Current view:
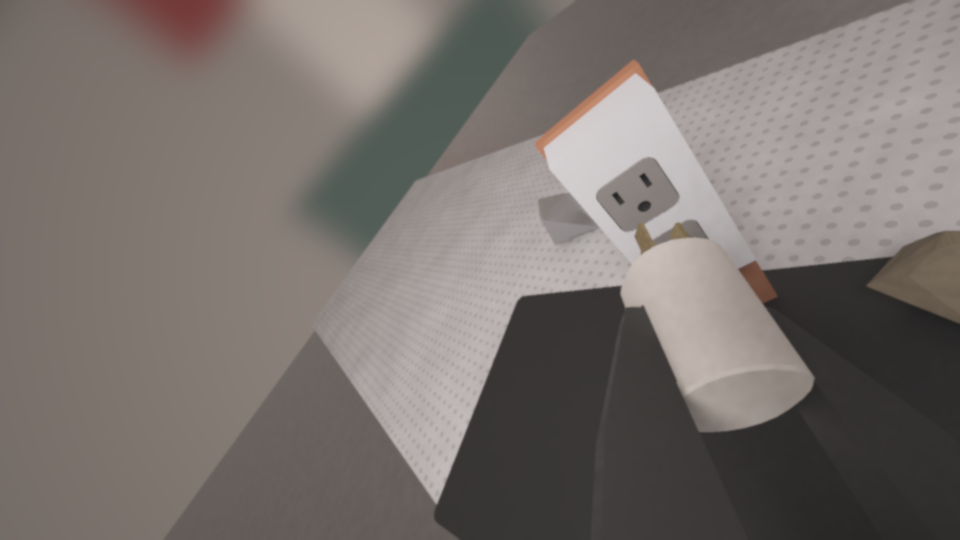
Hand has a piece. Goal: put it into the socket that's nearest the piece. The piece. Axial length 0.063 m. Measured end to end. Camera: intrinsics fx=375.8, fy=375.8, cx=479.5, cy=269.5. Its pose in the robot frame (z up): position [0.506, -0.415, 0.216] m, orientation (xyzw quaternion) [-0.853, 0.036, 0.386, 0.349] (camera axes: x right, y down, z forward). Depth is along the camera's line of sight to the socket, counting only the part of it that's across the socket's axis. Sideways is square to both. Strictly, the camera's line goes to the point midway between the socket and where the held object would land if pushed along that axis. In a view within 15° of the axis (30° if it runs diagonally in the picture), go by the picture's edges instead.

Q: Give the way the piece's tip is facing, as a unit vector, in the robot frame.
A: [-0.22, 0.97, 0.08]
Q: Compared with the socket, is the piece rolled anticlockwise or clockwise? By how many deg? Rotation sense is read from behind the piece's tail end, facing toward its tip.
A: Clockwise, 43°
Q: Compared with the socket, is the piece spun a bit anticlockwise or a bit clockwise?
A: clockwise
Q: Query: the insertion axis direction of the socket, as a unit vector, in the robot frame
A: [-0.26, 0.97, 0.00]
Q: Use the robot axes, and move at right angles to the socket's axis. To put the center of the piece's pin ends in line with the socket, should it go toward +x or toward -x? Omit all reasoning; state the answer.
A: +x
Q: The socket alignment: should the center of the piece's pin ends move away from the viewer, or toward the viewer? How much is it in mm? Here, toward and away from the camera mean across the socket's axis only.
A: Away, 2.7 mm
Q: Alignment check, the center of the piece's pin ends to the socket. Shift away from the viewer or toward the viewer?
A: Away
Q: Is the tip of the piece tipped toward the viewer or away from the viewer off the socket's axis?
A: Toward
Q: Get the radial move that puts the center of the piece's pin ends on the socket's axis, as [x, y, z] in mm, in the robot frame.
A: [3.0, 0.8, -3.0]
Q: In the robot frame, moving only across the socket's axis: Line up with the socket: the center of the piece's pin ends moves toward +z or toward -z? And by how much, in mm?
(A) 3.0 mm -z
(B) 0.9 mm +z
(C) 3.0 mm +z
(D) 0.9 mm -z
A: A
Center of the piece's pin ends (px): (651, 239)
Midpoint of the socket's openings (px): (637, 197)
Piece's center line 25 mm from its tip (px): (677, 290)
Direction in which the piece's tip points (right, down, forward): [-0.01, -0.71, 0.71]
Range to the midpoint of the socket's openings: 17.7 cm
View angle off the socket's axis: 35°
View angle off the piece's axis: 46°
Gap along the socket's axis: 31.2 mm
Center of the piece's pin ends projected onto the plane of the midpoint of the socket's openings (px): (627, 197)
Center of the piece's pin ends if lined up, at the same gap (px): (663, 240)
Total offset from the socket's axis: 4.4 mm
